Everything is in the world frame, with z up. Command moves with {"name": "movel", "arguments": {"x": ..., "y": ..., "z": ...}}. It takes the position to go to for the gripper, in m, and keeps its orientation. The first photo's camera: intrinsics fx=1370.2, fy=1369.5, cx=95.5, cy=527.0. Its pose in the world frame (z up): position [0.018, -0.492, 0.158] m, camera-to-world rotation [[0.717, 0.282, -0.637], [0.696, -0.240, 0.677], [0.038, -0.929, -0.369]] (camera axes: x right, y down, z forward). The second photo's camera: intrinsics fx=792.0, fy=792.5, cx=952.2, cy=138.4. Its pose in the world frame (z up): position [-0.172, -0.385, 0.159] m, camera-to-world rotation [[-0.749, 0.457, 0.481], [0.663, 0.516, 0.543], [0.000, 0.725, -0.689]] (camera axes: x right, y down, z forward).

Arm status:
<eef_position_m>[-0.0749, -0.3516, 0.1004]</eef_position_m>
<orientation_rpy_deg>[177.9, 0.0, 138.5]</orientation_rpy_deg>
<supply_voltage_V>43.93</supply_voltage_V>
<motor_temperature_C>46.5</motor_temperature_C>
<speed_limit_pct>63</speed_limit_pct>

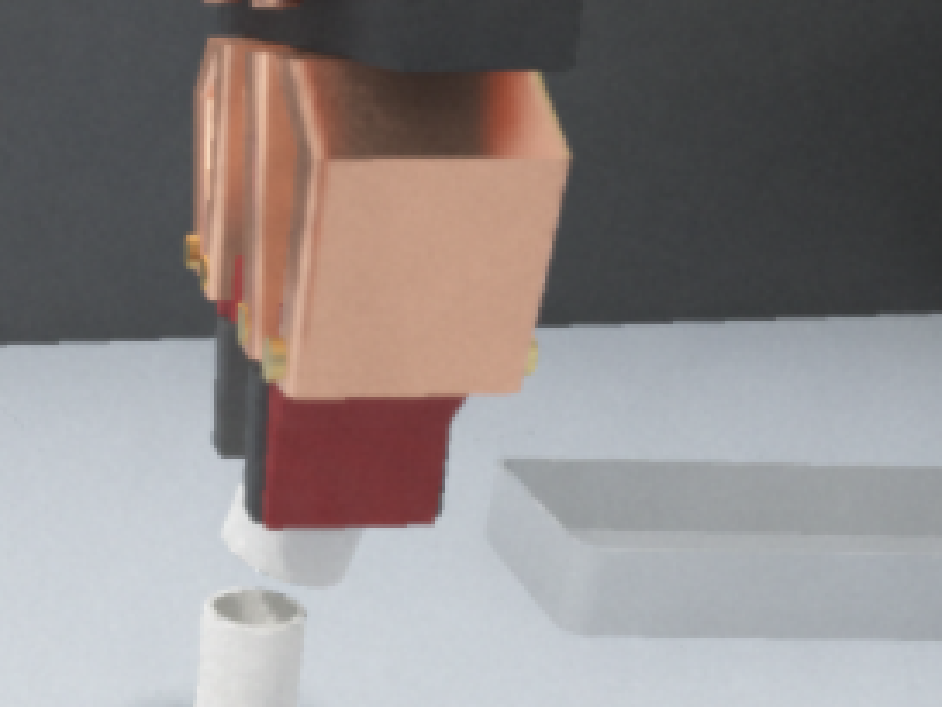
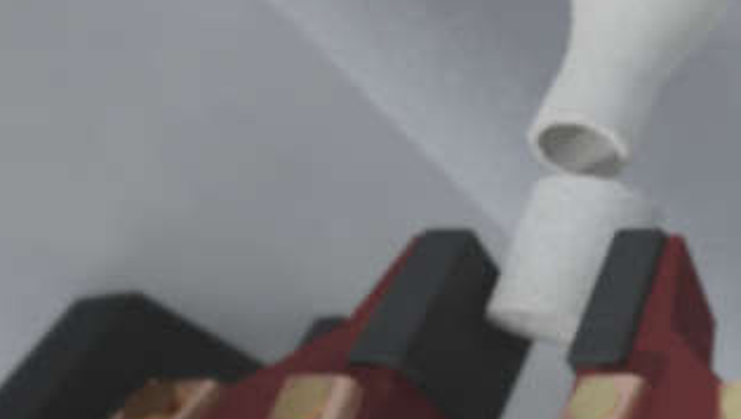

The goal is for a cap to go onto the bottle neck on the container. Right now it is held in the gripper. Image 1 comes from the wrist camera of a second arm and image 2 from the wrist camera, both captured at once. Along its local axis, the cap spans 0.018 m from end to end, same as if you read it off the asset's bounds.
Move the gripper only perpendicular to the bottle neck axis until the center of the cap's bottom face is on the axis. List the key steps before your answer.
Now at [-0.0749, -0.3516, 0.1004]
Move by [0.0002, -0.0055, 0.0000]
x: -0.0749 + 0.0002 = -0.0747
y: -0.3516 - 0.0055 = -0.3571
z: 0.1004 + 0.0000 = 0.1004
Answer: {"name": "movel", "arguments": {"x": -0.0747, "y": -0.3571, "z": 0.1004}}
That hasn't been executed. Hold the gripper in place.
{"name": "movel", "arguments": {"x": -0.0749, "y": -0.3516, "z": 0.1004}}
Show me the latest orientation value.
[177.9, 0.0, 138.5]
